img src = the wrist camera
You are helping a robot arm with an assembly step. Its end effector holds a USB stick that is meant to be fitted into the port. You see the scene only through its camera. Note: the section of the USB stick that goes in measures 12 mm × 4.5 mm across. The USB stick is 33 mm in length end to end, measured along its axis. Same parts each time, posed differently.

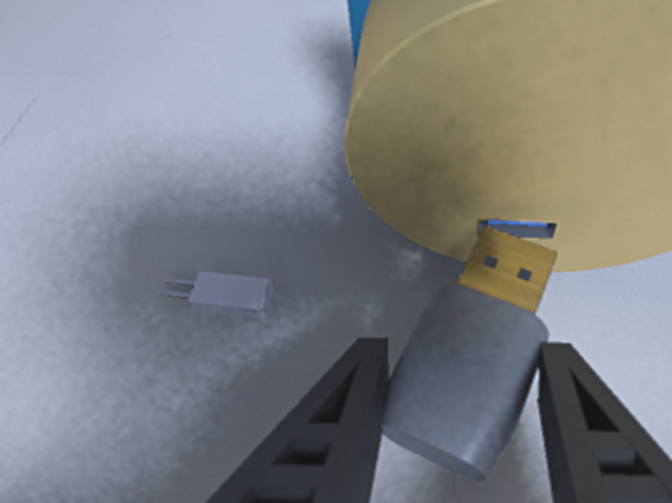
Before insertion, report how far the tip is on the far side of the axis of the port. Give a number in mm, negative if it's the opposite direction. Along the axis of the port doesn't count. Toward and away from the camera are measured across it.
-2
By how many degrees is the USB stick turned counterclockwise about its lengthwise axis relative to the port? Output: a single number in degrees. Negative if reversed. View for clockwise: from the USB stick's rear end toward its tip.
2
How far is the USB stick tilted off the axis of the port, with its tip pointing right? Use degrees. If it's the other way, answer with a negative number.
22

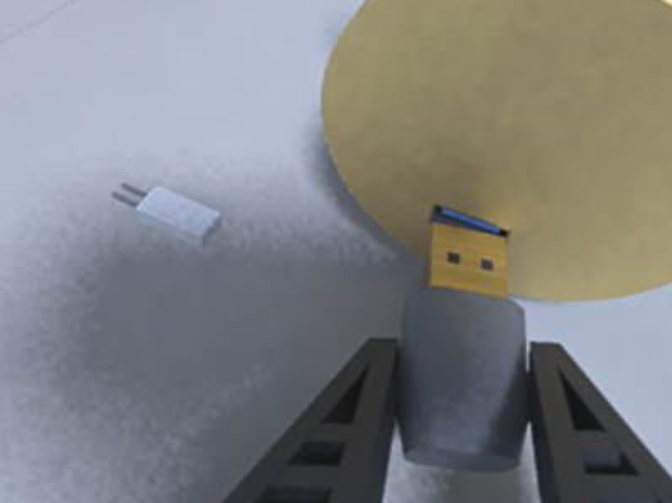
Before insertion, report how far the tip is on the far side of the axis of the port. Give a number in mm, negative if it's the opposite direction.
0
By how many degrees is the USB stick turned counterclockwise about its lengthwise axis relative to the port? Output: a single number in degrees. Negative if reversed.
-9
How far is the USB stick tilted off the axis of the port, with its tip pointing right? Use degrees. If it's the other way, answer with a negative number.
-15
